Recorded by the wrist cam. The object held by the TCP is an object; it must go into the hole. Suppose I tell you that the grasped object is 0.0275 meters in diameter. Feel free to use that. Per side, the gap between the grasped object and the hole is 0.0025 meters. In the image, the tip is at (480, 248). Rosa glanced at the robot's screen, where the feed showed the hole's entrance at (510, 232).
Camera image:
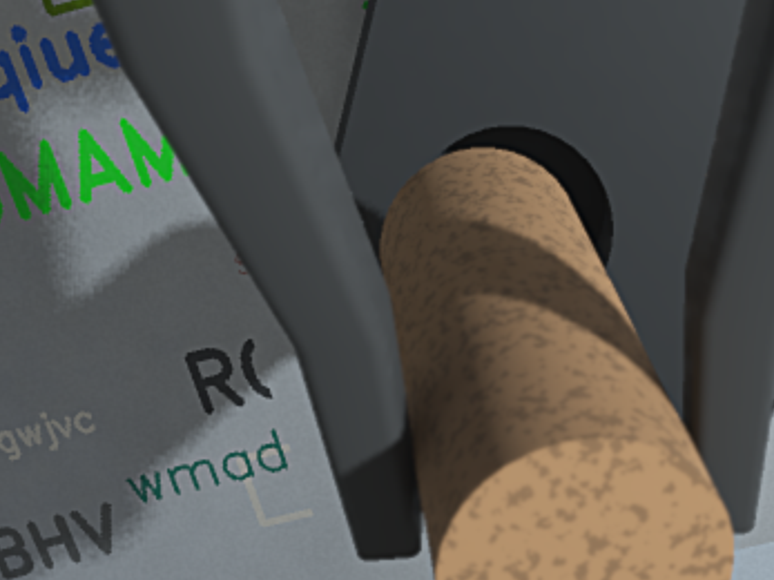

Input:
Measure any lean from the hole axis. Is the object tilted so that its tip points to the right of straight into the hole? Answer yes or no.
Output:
no

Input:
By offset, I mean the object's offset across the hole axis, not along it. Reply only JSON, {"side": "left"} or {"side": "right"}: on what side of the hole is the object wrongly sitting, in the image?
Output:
{"side": "left"}

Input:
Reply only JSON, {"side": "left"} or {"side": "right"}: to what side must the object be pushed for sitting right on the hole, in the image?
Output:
{"side": "right"}

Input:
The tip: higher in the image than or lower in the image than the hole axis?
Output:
Higher

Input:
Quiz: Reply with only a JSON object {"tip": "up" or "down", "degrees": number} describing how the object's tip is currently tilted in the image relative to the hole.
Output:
{"tip": "up", "degrees": 7}
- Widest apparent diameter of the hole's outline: 207 px
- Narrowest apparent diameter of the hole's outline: 204 px
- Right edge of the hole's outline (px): (613, 231)
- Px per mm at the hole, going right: 6.3
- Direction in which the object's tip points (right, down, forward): [-0.14, -0.56, 0.82]
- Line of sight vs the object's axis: 21°

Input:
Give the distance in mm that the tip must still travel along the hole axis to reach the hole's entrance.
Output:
Hard to tell from nearly end-on: roughly 23 to 48 mm. A side view would help.
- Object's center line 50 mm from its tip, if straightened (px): (473, 362)
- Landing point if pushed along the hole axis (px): (483, 197)
